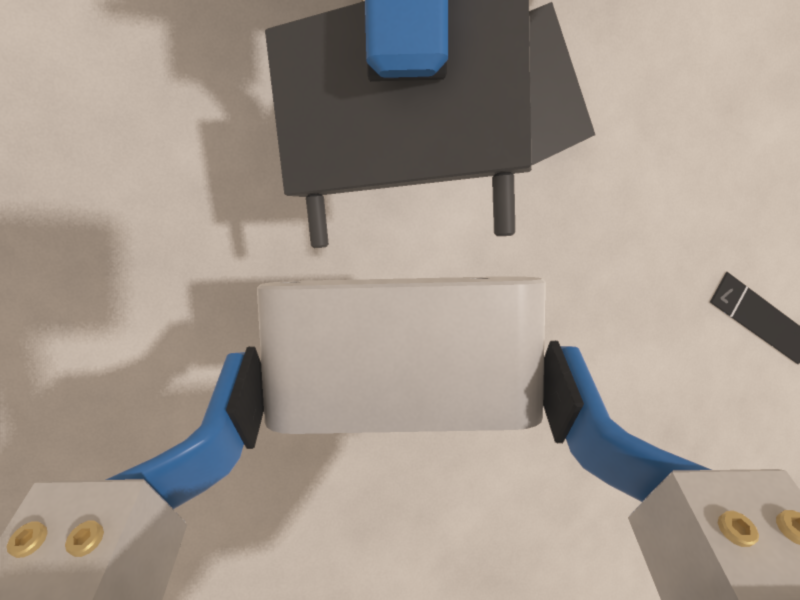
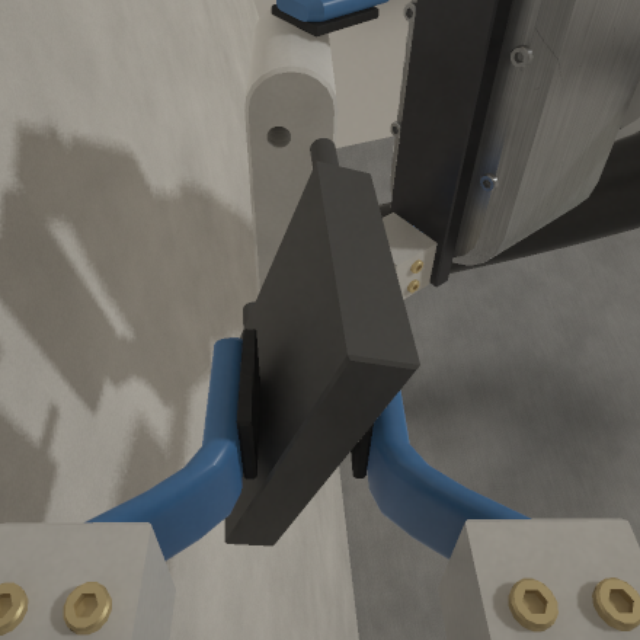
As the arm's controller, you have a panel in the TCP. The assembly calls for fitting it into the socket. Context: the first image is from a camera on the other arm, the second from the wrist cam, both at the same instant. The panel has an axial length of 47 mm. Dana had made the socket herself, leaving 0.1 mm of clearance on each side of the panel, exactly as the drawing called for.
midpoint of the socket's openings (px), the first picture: (385, 280)
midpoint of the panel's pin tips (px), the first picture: (405, 242)
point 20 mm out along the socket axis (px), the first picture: (382, 187)
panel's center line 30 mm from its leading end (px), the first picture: (394, 95)
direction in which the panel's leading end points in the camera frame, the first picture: [0.08, 0.98, 0.17]
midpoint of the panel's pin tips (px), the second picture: (283, 236)
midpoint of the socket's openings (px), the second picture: (281, 227)
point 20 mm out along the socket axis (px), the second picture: (280, 298)
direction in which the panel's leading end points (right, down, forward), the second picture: [-0.07, -0.71, 0.70]
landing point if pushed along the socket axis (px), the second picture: (283, 209)
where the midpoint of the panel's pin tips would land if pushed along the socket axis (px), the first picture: (405, 280)

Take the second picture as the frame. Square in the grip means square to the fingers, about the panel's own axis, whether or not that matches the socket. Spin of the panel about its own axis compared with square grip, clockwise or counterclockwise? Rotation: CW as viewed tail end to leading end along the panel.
clockwise

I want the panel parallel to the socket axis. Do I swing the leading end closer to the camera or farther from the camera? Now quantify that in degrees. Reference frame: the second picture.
farther, 3°

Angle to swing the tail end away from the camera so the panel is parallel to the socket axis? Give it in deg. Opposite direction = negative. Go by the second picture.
-3

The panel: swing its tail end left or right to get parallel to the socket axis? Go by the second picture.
left

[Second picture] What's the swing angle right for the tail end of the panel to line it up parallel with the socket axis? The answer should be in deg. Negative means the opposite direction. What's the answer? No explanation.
-4

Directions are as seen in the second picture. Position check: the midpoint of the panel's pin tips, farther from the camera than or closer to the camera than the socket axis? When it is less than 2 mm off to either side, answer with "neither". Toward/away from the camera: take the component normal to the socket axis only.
closer

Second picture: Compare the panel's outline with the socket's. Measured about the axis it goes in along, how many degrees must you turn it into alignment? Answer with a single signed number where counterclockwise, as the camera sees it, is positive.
+19 degrees

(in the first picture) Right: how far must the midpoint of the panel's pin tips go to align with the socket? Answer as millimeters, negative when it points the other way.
-4.6

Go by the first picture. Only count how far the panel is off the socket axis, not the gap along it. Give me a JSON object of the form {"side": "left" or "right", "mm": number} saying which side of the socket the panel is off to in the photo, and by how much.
{"side": "right", "mm": 4.6}

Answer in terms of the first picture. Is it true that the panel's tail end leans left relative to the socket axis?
yes

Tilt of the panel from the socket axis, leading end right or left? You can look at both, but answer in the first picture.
right

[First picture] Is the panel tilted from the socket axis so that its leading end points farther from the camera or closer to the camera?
farther

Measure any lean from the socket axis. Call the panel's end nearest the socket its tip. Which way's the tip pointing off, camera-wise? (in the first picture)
Away from the camera.
